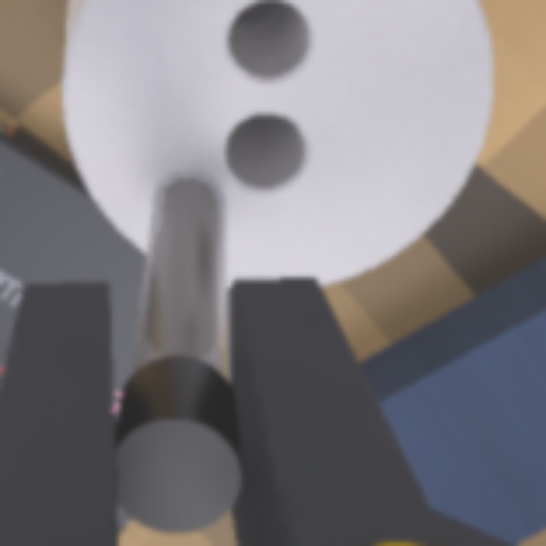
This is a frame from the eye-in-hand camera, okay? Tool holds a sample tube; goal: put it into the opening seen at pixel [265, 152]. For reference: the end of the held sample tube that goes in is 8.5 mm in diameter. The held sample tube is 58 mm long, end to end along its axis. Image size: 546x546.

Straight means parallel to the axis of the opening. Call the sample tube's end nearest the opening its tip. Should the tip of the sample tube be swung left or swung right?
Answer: It should be swung left.
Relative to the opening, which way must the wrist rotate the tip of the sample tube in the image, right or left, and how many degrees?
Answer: Left, 5 degrees
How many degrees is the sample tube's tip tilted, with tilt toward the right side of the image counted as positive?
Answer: 5°
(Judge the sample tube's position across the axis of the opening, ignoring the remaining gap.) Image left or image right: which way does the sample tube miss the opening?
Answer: Image left
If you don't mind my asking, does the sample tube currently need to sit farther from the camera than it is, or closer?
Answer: closer
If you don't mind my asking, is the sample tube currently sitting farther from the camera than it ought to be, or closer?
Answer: farther
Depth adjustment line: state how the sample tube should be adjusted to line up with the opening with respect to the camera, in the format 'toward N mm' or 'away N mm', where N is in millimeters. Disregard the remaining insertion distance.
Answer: toward 3.4 mm
